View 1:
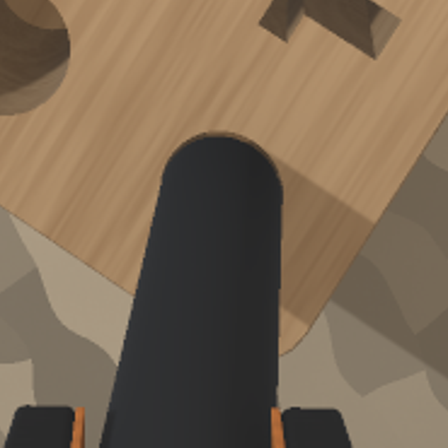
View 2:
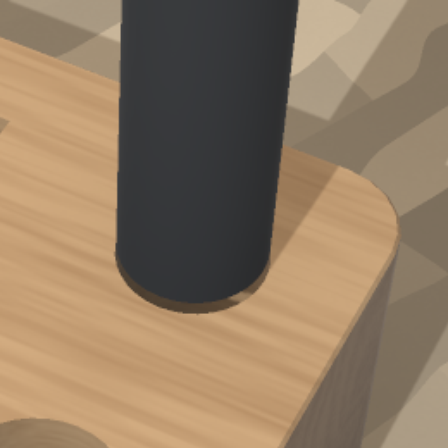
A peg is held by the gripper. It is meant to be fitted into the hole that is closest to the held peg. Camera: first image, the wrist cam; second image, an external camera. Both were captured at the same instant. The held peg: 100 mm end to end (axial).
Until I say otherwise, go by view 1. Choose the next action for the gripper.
It's lined up and straight, so push it straight in.
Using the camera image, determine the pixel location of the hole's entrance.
[221, 192]
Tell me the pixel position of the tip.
[221, 192]
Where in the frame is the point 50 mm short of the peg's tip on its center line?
[198, 368]
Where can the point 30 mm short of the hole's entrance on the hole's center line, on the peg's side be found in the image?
[209, 286]
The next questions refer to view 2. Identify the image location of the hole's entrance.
[192, 253]
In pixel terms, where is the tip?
[192, 252]
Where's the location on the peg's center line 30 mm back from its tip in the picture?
[204, 77]
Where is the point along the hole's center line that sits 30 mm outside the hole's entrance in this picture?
[205, 78]
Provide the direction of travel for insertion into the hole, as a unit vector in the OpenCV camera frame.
[-0.03, 0.59, 0.80]
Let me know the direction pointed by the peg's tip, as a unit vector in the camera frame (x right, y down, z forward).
[-0.03, 0.59, 0.80]
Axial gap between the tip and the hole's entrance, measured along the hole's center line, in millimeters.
0 mm
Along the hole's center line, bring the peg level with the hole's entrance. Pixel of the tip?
[192, 253]
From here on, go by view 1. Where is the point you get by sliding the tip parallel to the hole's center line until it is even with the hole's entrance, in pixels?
[221, 192]
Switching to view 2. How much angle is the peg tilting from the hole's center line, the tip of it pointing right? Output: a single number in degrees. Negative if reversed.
0.0
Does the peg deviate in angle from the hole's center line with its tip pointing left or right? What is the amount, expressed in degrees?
0.0 degrees
